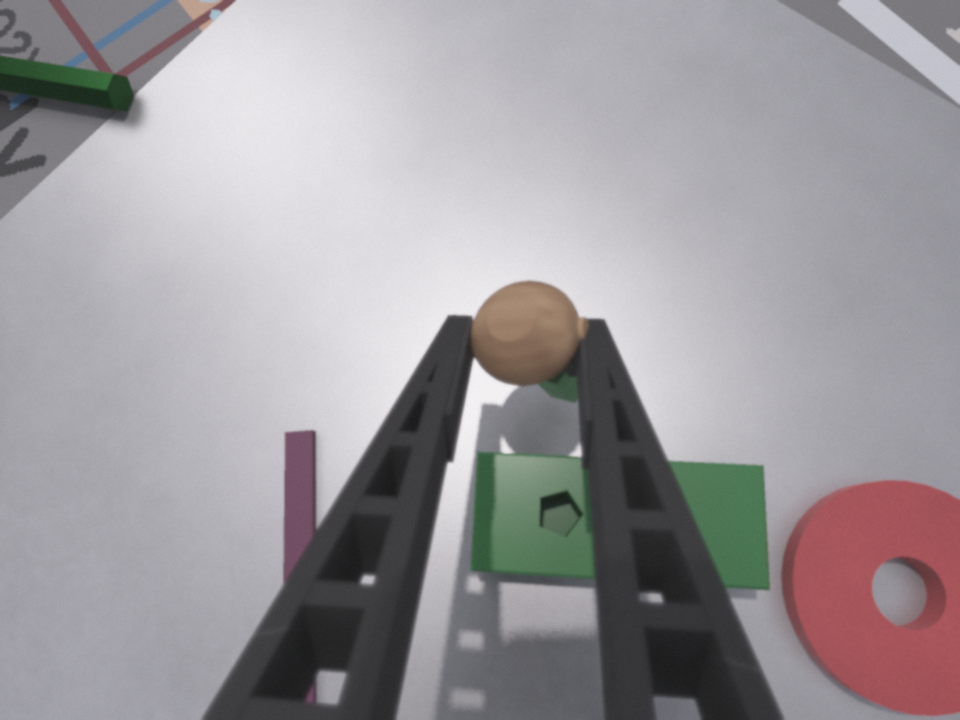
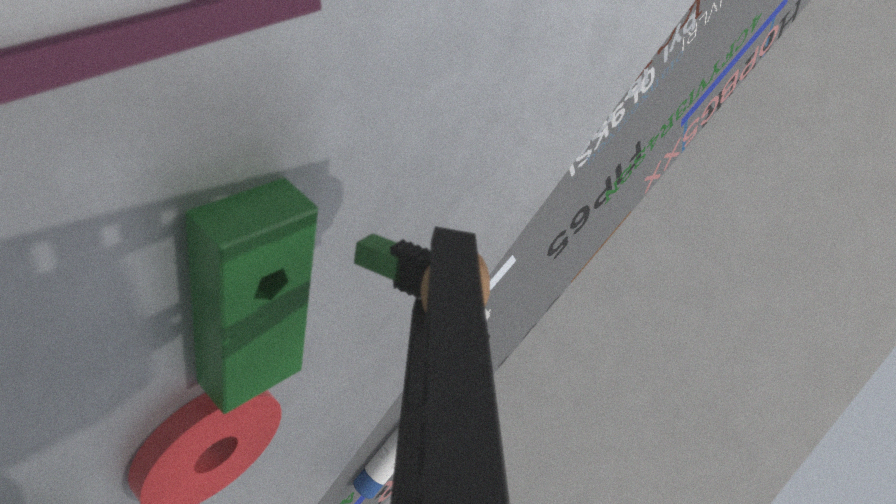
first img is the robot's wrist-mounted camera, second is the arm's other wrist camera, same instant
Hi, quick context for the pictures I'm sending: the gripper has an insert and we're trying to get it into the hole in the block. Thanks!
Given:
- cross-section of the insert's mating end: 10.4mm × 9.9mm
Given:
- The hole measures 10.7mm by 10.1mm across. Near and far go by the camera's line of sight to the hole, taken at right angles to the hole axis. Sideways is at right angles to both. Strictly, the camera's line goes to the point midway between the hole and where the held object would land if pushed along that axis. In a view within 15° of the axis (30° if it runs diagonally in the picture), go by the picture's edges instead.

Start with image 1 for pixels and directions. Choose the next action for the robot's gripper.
Tilt the insert's tail end 17 degrees right and 6 degrees toward the bottom of the picture, pivoting on its tip. Move the insert 3 mm left and 30 mm toward the bottom of the picture. Then guide it straight in.

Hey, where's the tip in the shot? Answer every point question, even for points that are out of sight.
(569, 383)

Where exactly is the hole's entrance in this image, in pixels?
(559, 512)

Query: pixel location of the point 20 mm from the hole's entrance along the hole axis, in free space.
(561, 510)

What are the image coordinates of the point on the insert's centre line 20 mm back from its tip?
(544, 355)

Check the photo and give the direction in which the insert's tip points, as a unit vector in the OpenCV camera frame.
[0.38, 0.34, 0.86]

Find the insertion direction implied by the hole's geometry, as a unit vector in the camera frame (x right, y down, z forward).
[0.09, 0.25, 0.96]

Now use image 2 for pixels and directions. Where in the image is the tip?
(365, 250)

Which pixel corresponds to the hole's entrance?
(271, 285)

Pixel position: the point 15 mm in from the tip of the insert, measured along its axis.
(404, 266)

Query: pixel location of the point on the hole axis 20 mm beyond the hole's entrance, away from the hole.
(319, 334)

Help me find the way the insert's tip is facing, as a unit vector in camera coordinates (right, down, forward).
[-0.80, -0.29, 0.53]

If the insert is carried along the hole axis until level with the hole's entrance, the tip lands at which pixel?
(361, 247)

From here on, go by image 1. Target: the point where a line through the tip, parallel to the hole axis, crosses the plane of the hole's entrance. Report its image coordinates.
(568, 385)

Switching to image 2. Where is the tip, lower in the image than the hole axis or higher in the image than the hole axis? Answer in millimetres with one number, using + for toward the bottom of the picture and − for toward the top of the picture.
-24

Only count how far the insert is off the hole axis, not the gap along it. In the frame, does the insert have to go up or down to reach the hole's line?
It has to go down in the frame.

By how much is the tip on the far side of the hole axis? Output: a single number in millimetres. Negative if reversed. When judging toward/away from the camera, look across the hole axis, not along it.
18

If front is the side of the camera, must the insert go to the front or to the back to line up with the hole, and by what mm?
To the front, 18 mm.
